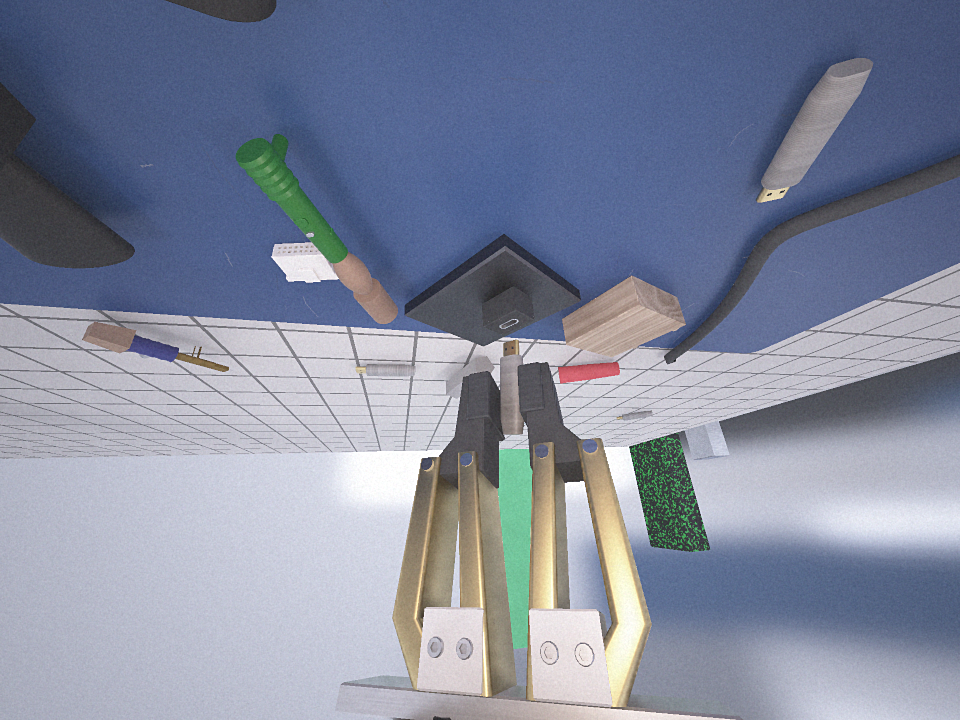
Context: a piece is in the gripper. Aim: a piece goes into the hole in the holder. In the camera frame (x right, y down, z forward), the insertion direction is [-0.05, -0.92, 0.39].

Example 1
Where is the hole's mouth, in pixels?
[508, 323]
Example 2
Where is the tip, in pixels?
[510, 341]
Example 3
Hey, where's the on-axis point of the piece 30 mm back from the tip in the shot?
[512, 410]
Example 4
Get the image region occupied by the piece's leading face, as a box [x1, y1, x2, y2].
[503, 339, 518, 343]
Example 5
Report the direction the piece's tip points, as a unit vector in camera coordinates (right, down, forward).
[0.00, -0.97, 0.24]
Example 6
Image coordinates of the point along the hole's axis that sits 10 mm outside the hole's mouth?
[510, 344]
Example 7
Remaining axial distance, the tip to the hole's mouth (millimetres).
9 mm
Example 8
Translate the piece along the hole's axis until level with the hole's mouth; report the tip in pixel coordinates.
[509, 323]
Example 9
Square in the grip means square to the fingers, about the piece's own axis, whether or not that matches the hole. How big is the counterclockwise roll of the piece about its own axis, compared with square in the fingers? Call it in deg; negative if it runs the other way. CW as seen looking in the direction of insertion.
27.0
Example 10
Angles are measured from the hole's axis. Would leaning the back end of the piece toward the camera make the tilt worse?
No
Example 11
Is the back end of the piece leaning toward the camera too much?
No
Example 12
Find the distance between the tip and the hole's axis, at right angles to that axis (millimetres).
0 mm
